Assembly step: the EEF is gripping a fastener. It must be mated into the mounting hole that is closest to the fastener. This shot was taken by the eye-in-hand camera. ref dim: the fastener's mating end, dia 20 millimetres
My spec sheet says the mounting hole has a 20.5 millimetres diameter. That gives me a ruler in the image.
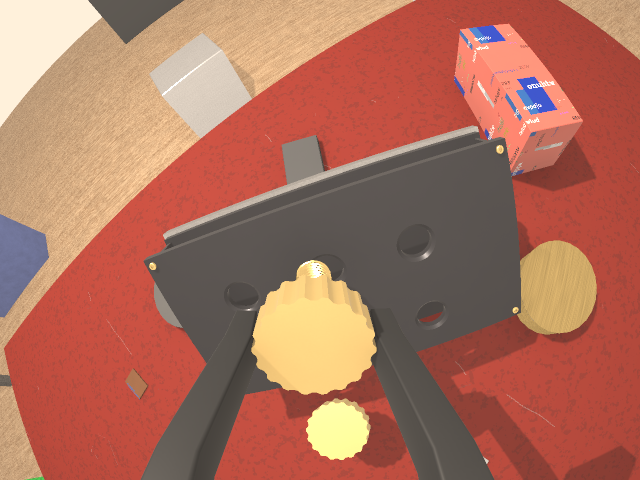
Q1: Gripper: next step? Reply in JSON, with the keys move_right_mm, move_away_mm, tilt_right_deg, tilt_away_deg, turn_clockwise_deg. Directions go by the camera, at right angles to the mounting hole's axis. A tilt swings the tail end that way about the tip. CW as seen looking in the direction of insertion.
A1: {"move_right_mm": 7.5, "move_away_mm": 4.4, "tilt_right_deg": -1, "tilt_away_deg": 3, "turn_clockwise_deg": 0}
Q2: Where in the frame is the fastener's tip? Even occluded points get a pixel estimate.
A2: (313, 275)
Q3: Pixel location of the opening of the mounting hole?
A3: (326, 272)
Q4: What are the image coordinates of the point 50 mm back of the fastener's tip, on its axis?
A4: (313, 325)
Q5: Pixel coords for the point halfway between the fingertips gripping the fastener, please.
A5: (313, 325)
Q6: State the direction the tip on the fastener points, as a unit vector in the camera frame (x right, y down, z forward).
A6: [0.00, -0.32, 0.95]
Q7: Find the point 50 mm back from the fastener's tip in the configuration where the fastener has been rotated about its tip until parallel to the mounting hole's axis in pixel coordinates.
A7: (312, 331)
